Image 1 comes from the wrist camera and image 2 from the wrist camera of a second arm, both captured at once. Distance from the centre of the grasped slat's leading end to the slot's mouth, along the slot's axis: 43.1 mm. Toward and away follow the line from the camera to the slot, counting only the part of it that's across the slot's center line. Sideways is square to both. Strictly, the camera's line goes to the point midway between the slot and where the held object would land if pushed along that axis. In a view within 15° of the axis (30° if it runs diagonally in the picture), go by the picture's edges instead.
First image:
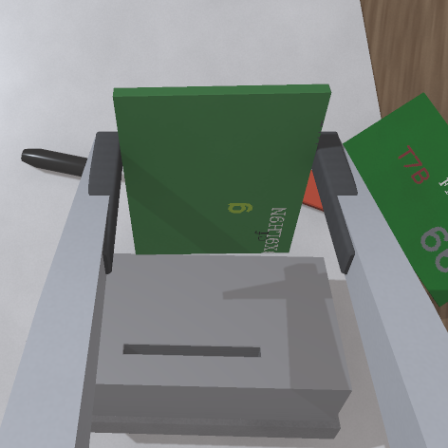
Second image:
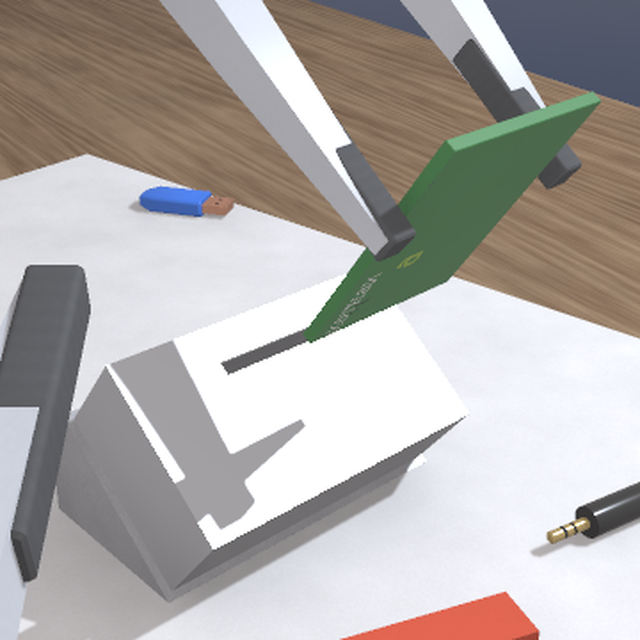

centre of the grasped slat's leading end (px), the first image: (211, 250)
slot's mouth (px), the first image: (191, 350)
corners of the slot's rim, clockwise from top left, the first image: (124, 343), (260, 346), (261, 356), (123, 353)
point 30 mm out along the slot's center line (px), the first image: (193, 309)
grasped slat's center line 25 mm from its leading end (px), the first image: (214, 203)
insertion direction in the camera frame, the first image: [0.01, 0.72, 0.70]
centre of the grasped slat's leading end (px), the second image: (378, 306)
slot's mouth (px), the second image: (294, 339)
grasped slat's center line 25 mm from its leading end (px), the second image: (427, 246)
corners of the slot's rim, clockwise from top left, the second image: (221, 363), (355, 308), (361, 318), (228, 374)
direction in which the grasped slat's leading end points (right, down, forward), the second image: [-0.39, 0.56, 0.73]
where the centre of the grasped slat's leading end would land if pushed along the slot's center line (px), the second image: (305, 387)
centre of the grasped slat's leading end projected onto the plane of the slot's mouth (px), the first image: (206, 315)
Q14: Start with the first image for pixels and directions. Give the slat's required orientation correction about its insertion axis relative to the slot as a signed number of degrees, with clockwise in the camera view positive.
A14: 2°
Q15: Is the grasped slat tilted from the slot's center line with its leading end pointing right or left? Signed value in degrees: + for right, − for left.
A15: 1
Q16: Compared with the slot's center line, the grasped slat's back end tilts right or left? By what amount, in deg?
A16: 1° left
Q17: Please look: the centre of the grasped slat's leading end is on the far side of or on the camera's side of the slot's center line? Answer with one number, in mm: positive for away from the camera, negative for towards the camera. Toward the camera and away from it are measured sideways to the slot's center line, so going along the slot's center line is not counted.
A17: 14.1
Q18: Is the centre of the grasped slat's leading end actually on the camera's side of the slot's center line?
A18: no
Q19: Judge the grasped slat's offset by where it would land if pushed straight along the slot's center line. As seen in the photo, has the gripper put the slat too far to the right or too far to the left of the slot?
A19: It has put it too far to the right.
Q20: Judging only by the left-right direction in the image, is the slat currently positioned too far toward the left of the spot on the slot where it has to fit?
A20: No
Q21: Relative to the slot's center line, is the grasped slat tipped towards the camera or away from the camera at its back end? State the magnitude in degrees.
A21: 3° towards
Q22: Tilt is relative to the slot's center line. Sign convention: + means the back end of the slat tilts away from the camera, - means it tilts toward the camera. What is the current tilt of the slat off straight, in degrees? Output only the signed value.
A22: -3
